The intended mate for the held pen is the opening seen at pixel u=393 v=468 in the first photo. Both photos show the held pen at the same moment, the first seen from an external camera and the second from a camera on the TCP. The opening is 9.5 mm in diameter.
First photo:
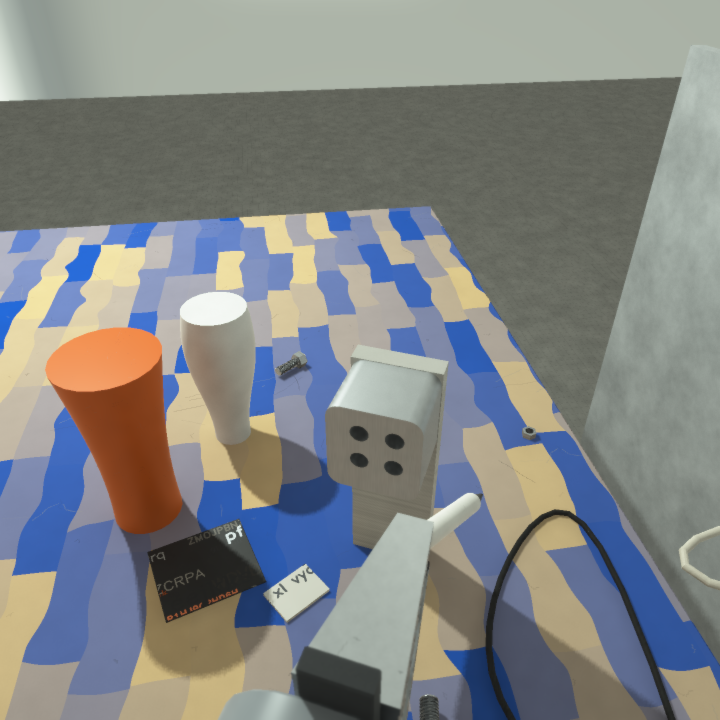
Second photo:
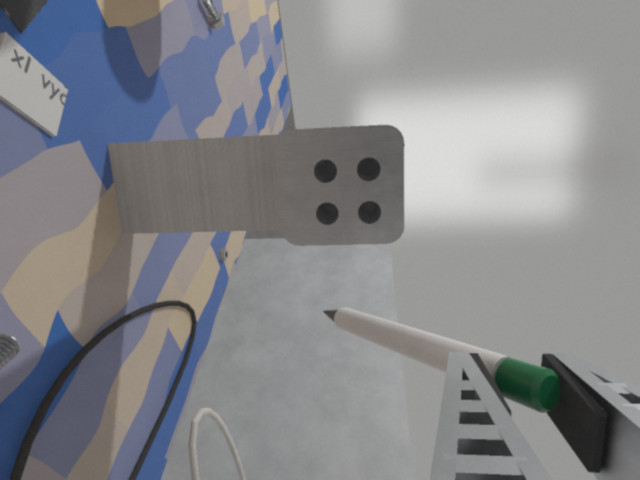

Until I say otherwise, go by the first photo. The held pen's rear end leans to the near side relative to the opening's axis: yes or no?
Yes
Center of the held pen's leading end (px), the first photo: (482, 494)
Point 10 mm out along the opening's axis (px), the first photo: (387, 482)
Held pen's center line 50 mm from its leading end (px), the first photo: (448, 519)
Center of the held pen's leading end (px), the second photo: (324, 311)
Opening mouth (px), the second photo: (327, 213)
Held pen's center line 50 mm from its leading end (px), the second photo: (391, 335)
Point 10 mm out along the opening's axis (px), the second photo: (325, 217)
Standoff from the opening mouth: 0.4 mm
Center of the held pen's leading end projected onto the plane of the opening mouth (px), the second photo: (324, 311)
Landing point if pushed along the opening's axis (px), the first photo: (482, 494)

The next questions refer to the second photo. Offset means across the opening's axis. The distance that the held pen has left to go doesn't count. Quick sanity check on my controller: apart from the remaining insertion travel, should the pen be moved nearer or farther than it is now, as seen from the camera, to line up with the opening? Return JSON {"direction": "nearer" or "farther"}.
{"direction": "nearer"}

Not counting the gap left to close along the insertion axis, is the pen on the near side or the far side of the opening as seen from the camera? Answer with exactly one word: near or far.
far
